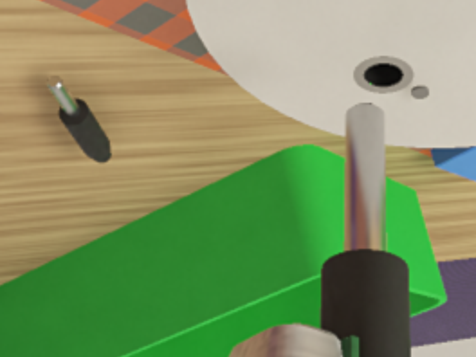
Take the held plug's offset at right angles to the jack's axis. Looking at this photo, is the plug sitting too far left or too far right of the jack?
It's sitting too far left.

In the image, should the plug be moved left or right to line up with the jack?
Right

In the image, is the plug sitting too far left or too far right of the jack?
Left

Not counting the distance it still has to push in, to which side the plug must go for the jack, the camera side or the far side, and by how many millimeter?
To the far side, 2.8 mm.

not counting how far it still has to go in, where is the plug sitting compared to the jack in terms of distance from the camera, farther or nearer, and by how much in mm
nearer, 2.8 mm
